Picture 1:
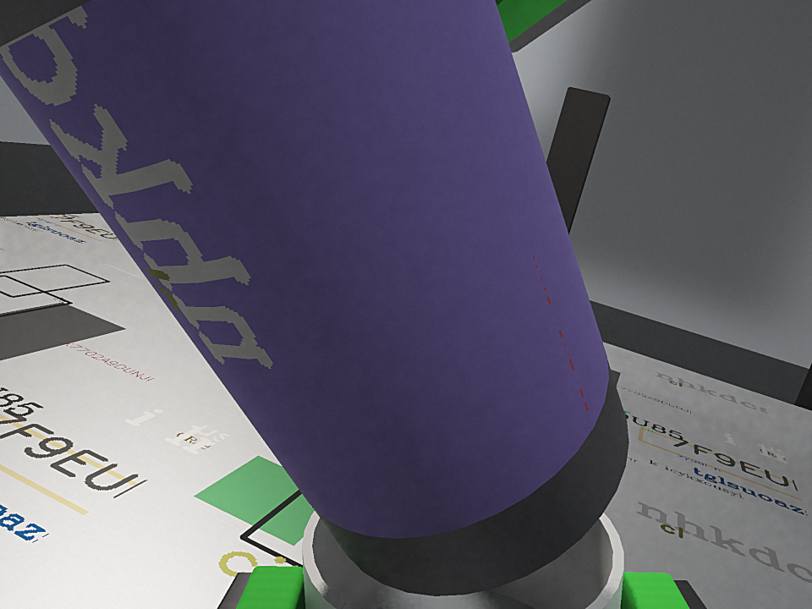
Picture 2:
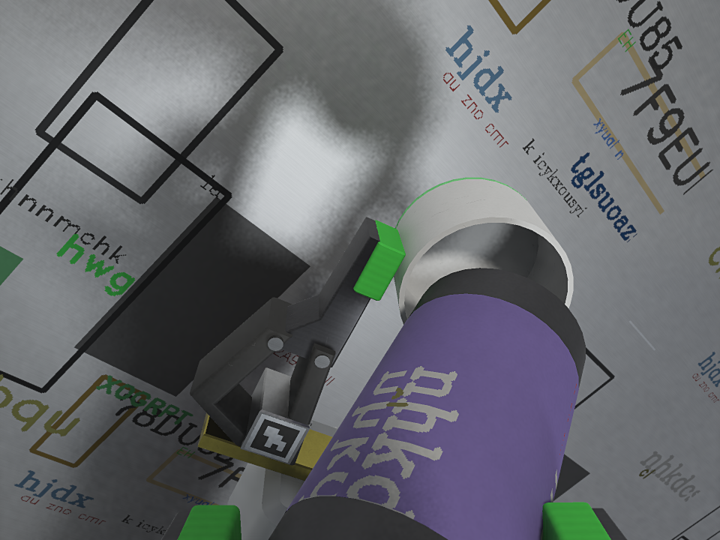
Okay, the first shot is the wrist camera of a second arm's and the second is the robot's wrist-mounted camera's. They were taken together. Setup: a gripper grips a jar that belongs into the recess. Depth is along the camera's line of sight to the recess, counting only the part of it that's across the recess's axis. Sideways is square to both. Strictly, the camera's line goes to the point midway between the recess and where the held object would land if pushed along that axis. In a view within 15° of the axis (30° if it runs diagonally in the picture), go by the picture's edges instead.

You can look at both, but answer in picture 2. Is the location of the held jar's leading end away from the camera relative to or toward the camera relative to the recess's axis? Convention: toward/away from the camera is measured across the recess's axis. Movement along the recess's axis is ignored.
away
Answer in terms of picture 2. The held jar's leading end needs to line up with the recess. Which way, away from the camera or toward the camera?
toward
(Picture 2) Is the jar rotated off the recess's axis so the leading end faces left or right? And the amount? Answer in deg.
right, 27°
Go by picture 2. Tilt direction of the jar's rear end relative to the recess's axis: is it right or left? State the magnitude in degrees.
left, 27°
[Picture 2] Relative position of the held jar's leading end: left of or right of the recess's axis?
left
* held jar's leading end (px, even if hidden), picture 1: [474, 461]
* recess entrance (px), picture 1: [460, 532]
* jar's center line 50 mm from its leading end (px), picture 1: [323, 159]
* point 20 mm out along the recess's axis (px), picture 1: [462, 415]
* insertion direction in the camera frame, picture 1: [0.01, 0.96, 0.27]
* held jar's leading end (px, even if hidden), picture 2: [497, 336]
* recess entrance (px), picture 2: [486, 297]
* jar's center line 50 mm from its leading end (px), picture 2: [434, 485]
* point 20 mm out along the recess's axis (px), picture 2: [503, 338]
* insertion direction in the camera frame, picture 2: [-0.03, -0.48, 0.88]
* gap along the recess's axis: 14 mm
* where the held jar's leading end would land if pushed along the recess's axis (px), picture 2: [485, 308]
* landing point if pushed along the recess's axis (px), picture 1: [473, 545]
